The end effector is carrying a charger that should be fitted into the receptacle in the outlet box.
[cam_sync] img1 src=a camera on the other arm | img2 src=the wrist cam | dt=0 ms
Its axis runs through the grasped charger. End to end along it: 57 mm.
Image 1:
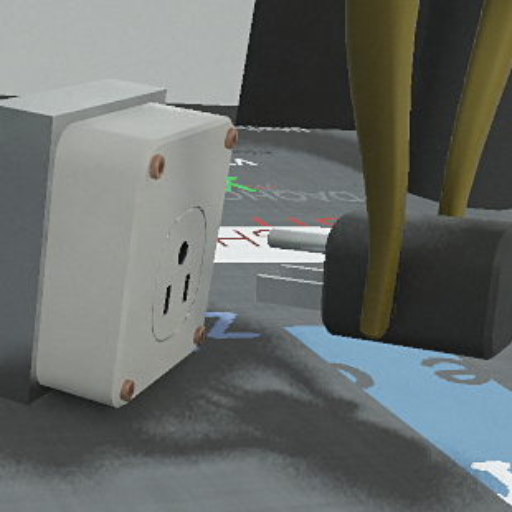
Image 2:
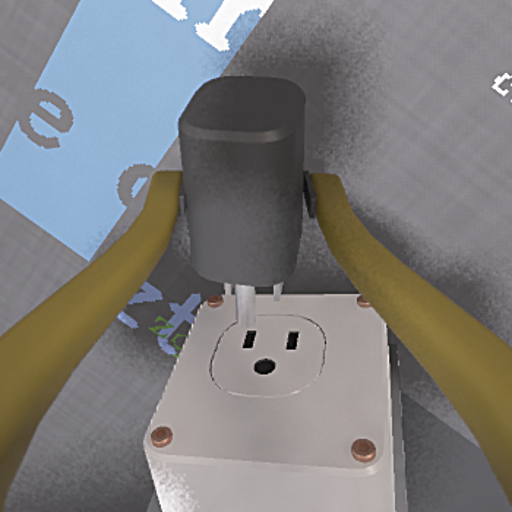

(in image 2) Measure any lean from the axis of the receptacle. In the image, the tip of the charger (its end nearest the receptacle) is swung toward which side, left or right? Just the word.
left

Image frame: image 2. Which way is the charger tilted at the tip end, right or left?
Left

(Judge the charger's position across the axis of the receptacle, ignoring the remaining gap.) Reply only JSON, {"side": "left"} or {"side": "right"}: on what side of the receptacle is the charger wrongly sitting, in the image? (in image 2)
{"side": "left"}

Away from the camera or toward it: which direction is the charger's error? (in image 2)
Toward the camera.

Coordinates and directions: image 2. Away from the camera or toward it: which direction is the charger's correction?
Away from the camera.

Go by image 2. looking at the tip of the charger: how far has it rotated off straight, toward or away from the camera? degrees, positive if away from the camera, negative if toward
+11°
